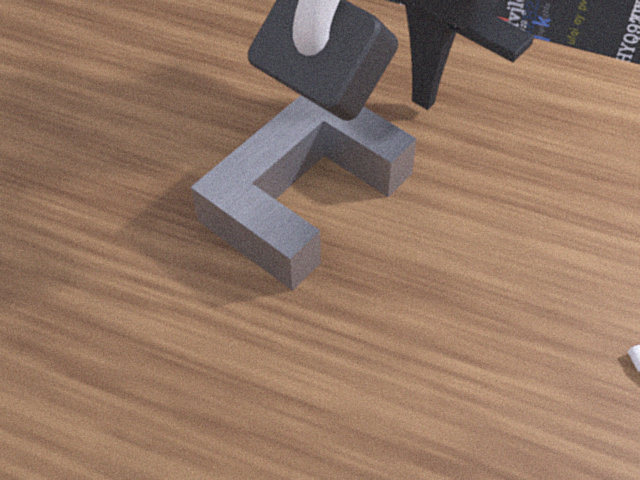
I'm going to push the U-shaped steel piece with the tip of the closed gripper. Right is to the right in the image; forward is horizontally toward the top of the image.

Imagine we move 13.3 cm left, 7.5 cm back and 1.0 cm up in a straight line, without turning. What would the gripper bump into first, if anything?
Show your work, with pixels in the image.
Path of the gripper's tip: (423, 103) to (147, 208)
Height above the table: 0.5 cm to 1.6 cm
After 3.7 cm, a finger hits the U-shaped steel piece at (369, 111).
Answer: The U-shaped steel piece
